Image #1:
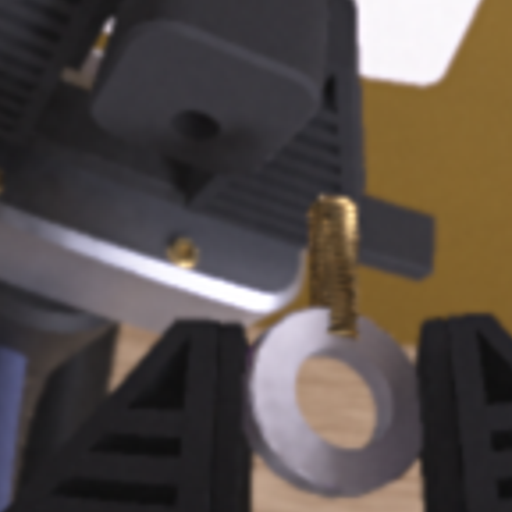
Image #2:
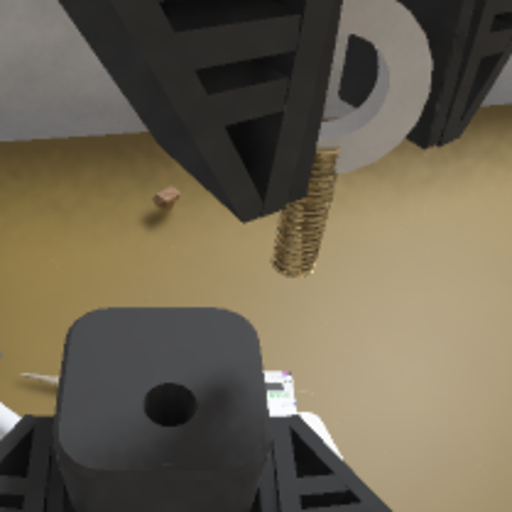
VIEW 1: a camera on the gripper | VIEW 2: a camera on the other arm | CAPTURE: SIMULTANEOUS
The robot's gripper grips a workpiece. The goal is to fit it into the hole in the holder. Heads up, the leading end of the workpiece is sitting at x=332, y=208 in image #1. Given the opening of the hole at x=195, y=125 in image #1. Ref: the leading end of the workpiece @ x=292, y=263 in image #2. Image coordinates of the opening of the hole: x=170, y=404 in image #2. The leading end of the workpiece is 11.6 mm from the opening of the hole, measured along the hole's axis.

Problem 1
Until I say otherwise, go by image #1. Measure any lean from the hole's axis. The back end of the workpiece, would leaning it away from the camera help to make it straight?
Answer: Yes
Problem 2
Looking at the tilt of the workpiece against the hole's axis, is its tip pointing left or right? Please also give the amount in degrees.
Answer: left, 4 degrees
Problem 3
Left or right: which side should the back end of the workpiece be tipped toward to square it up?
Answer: Left
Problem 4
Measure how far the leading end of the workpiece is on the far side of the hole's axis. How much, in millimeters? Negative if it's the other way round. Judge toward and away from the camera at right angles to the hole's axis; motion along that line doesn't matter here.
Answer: -5
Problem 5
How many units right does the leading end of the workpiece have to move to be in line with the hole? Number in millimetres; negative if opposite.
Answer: -16
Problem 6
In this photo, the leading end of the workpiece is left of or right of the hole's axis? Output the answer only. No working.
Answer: right
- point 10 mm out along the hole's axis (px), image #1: x=181, y=197
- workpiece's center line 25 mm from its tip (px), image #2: x=337, y=45
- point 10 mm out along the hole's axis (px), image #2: x=171, y=351
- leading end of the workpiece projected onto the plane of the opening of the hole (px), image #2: x=278, y=330
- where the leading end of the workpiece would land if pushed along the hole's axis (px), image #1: x=337, y=121
